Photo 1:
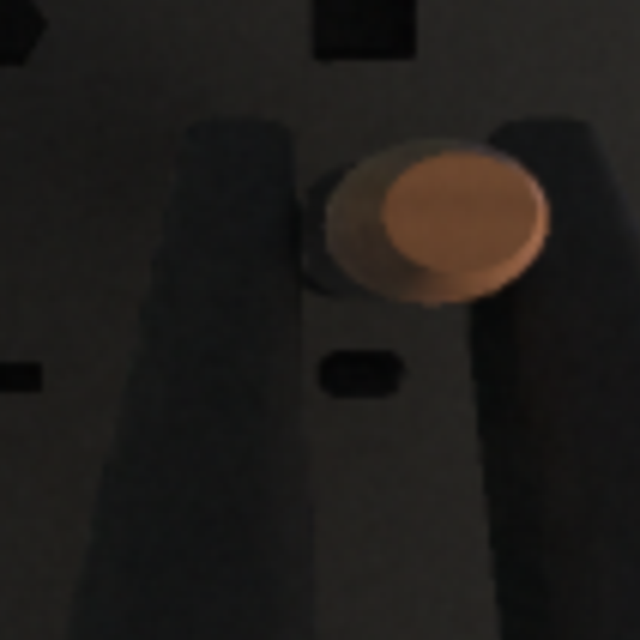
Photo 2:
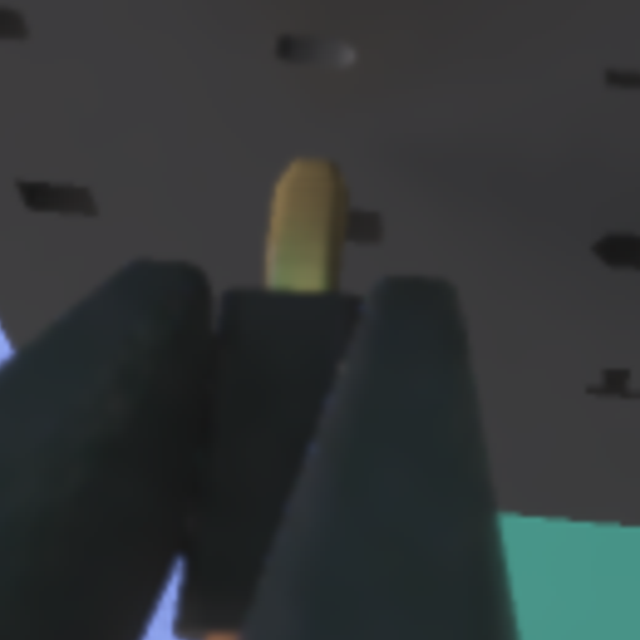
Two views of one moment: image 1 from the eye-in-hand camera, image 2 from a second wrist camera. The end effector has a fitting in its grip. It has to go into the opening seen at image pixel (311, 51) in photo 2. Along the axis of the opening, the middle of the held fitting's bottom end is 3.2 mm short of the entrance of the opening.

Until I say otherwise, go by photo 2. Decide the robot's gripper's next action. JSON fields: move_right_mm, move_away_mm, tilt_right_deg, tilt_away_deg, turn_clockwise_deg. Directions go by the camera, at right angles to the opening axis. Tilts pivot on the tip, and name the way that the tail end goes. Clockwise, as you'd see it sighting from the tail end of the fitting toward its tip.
{"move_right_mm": -2.0, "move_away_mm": -8.3, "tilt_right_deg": -5, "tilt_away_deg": -8, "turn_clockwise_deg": 0}
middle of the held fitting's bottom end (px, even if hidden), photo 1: (367, 243)
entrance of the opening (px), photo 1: (361, 373)
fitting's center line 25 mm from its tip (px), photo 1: (396, 234)
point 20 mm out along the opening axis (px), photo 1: (401, 443)
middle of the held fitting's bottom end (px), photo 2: (316, 164)
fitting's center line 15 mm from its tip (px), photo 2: (290, 373)
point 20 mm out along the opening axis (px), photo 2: (249, 315)
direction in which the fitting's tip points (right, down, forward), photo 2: [0.04, -0.89, 0.46]
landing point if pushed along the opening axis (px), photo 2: (324, 126)
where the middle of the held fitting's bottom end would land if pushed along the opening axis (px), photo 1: (361, 235)

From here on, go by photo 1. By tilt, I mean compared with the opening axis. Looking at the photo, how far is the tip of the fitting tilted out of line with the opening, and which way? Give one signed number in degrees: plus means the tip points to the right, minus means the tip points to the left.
3.1°

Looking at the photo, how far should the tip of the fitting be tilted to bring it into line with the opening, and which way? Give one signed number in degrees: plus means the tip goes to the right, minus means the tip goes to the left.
-3.1°
